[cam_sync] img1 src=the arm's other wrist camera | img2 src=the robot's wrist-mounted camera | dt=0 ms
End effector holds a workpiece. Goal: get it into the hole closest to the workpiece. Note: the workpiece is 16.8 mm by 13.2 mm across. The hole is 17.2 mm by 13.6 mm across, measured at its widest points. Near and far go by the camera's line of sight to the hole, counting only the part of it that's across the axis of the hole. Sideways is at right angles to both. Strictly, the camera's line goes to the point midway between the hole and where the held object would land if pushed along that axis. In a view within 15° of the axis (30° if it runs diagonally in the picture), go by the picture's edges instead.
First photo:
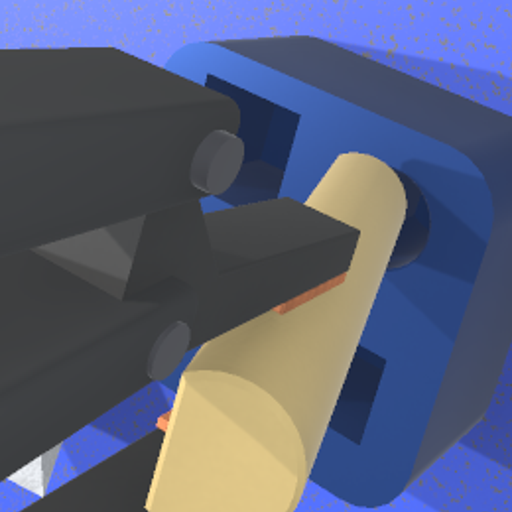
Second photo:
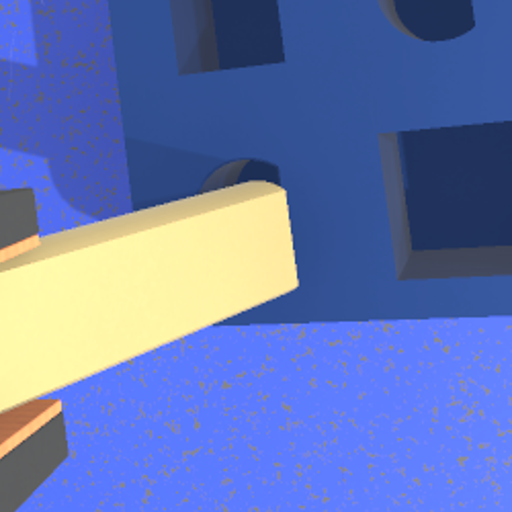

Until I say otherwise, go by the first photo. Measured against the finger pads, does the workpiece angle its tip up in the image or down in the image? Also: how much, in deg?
Up, 1°
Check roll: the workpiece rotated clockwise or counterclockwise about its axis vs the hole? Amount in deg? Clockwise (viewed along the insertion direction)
0°
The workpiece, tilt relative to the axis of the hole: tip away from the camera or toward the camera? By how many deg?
Away, 17°
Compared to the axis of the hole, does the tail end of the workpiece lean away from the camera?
No
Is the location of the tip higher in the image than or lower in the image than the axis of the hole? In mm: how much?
Higher, 4.1 mm
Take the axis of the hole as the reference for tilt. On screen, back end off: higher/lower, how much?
Lower, 13°
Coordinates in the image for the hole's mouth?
(382, 218)
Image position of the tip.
(356, 201)
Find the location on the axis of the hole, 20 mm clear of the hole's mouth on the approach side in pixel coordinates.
(320, 242)
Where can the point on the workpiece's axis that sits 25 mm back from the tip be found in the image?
(328, 251)
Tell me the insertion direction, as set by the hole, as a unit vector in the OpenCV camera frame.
[0.50, -0.05, 0.87]
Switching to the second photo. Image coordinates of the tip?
(265, 237)
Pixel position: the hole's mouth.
(249, 216)
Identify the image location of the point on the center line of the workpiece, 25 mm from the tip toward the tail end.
(161, 272)
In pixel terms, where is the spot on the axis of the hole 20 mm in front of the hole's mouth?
(216, 236)
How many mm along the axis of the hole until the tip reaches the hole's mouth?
4.9 mm
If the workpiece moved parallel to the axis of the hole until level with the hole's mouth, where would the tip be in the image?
(272, 232)
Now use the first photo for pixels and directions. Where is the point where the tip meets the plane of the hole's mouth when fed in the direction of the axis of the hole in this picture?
(370, 196)
